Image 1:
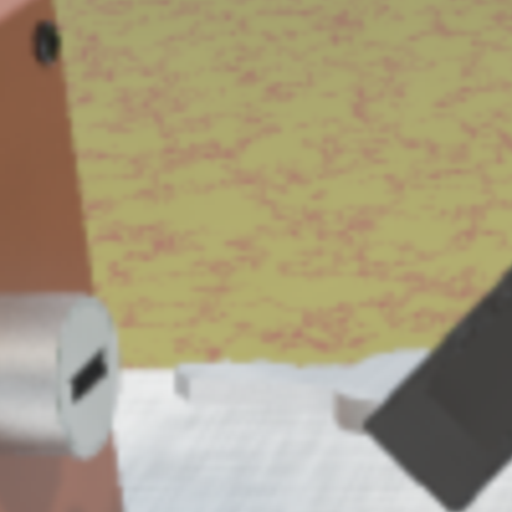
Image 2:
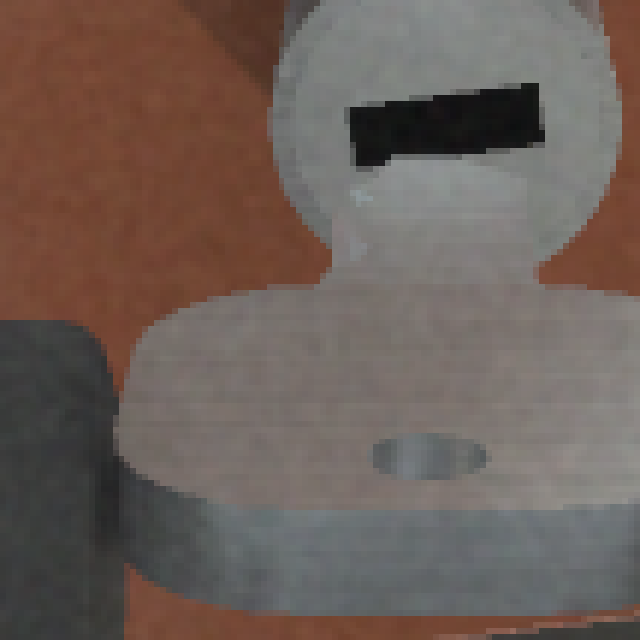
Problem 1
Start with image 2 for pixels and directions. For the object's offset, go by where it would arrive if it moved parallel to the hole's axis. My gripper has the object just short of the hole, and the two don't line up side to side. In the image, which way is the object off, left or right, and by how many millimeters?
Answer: Left, 1.2 mm
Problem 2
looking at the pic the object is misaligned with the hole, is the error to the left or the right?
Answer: to the left
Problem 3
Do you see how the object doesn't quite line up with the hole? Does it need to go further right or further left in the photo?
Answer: It needs to go further right.
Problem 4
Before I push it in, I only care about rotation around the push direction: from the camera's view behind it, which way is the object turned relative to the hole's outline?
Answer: Clockwise
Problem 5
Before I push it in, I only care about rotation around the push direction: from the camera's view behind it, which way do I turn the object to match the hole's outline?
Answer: Counterclockwise
